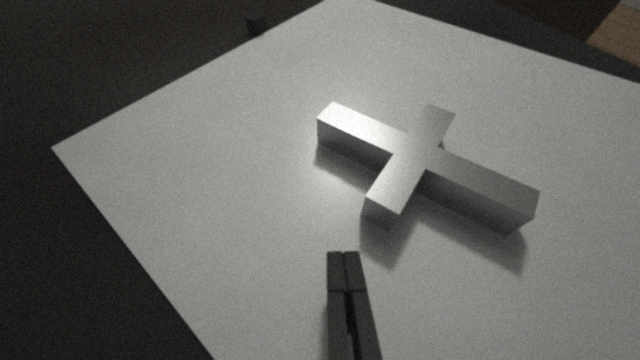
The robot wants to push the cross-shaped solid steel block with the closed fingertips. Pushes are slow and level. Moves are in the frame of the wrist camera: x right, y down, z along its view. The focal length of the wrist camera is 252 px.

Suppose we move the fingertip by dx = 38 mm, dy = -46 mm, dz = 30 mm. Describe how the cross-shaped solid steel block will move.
It slides along with almost no turn.
